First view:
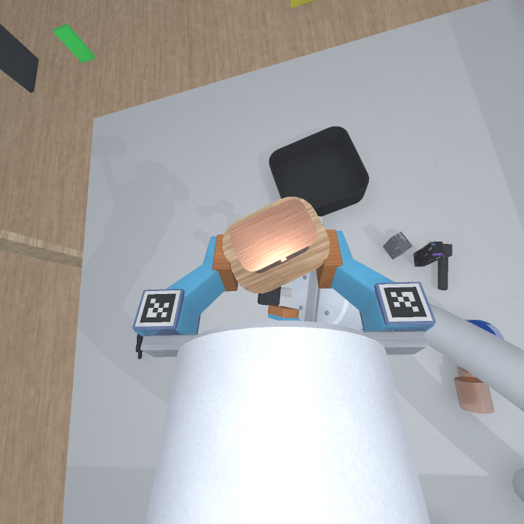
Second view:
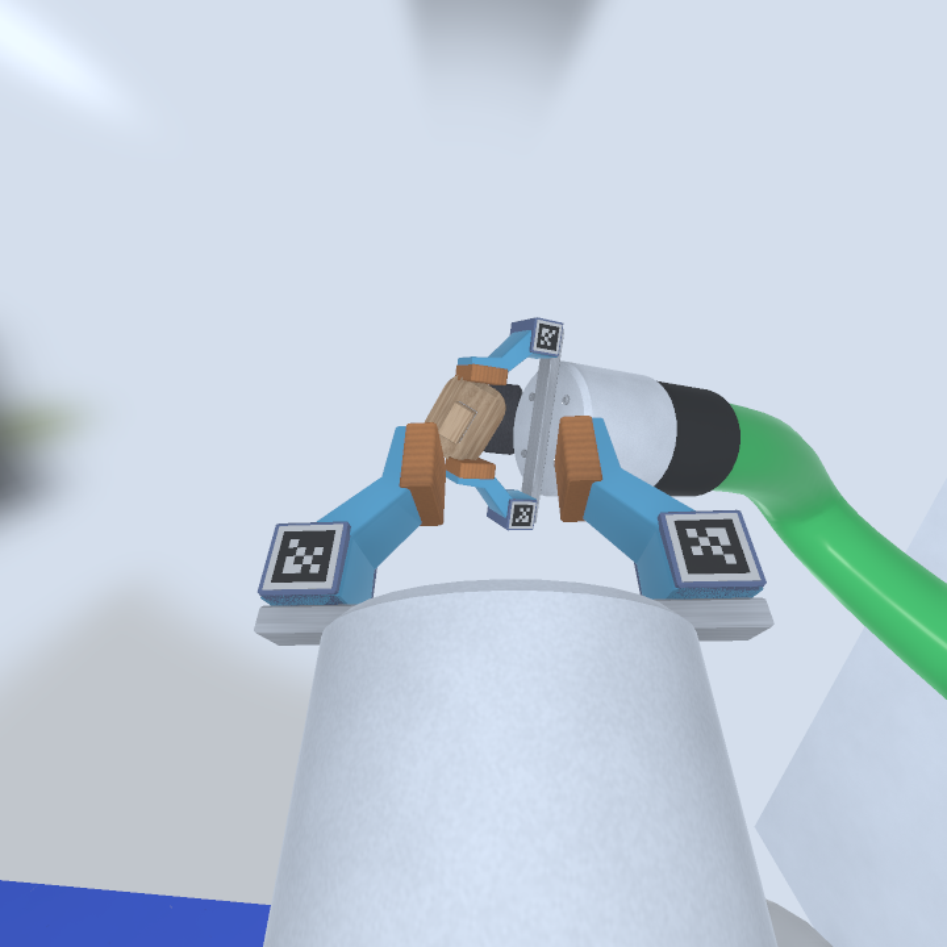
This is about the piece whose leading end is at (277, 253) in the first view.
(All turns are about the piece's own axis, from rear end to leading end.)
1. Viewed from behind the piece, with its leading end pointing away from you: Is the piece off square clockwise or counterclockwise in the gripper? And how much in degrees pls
counterclockwise, 24 deg

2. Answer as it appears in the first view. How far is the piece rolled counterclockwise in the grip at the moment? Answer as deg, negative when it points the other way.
24
